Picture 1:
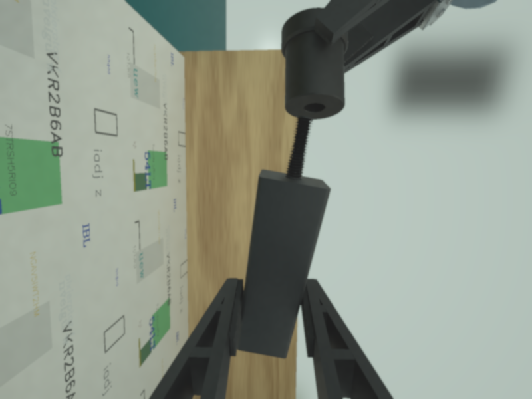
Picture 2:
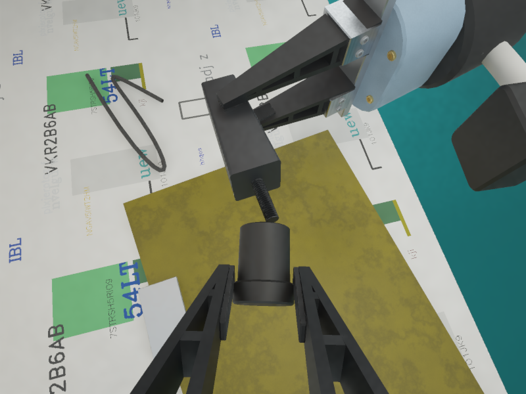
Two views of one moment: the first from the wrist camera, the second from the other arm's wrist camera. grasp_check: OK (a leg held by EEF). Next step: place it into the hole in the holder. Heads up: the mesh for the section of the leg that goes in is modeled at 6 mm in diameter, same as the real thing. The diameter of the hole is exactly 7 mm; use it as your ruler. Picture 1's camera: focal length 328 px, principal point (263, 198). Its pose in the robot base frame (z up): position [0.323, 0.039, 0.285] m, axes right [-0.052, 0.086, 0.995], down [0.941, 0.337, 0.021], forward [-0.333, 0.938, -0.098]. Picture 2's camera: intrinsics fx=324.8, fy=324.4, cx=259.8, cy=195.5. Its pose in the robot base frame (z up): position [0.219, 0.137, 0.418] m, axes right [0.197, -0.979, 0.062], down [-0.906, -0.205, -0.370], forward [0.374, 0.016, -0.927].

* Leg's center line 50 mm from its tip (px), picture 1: (277, 259)
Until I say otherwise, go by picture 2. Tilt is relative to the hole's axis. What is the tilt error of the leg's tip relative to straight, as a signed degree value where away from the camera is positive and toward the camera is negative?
-9°
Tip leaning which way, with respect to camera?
Toward the camera.
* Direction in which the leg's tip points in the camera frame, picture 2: [0.33, 0.81, -0.48]
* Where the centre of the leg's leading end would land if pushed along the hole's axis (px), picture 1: (305, 103)
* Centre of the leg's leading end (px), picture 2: (272, 220)
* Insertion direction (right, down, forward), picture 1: [0.02, -0.99, 0.17]
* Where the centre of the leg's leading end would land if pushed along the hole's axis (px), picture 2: (272, 230)
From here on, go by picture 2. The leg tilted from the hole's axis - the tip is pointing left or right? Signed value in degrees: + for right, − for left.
21
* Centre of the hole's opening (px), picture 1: (314, 108)
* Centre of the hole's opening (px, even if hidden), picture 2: (264, 228)
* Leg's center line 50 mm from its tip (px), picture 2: (237, 134)
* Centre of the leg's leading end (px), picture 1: (305, 116)
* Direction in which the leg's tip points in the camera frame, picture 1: [0.17, -0.97, -0.20]
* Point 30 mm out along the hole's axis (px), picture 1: (314, 195)
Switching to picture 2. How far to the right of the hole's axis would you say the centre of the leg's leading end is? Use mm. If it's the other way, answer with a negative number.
3.2
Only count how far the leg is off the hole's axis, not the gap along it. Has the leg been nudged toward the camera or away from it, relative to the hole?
Away from it
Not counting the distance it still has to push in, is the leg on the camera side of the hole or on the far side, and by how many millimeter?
On the far side, 3.5 mm.
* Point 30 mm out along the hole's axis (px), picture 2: (266, 162)
